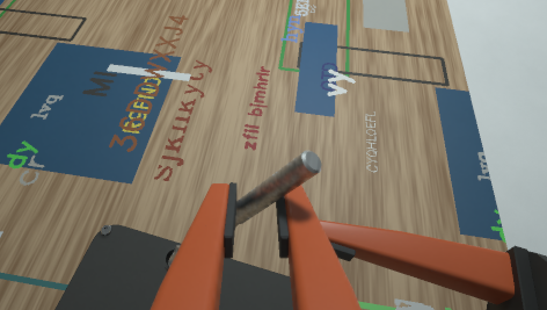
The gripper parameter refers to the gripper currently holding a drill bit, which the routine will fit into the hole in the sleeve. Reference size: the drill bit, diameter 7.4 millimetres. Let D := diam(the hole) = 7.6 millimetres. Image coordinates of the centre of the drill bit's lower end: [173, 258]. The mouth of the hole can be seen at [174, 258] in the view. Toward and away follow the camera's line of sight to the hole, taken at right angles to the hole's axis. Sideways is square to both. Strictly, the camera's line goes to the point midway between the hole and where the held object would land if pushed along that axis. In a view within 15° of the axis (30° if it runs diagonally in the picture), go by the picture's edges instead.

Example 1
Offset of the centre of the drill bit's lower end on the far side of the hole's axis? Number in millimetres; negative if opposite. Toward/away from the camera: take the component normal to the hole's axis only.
-1.0

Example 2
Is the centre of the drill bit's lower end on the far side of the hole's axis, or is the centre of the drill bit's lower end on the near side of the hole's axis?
Near side

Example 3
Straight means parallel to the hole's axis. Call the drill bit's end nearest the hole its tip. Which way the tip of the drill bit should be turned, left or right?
It should be turned to the right.

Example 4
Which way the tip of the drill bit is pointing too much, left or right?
It points too much to the left.
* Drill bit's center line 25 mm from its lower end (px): [201, 239]
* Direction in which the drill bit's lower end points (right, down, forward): [-0.56, 0.58, 0.59]
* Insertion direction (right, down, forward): [-0.01, 0.67, 0.74]
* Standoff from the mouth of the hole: 2.6 mm
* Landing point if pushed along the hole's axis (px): [174, 260]
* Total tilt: 33.7°
